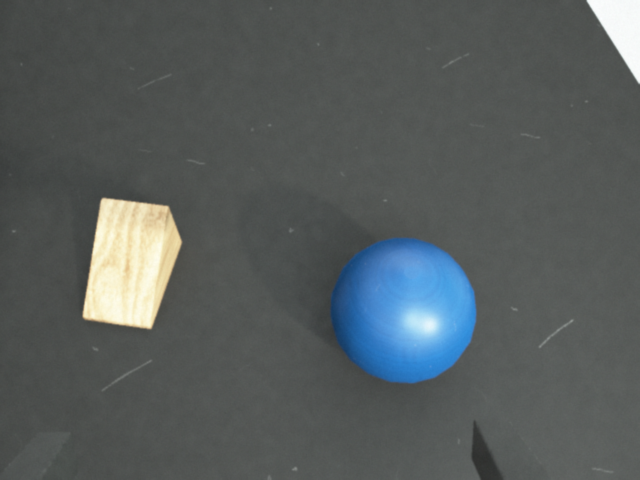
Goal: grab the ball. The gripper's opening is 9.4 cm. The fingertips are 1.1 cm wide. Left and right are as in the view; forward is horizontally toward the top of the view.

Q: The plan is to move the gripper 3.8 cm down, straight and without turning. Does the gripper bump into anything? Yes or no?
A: No

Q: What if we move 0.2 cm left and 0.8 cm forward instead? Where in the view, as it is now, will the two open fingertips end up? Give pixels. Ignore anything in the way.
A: (76, 420) and (461, 408)
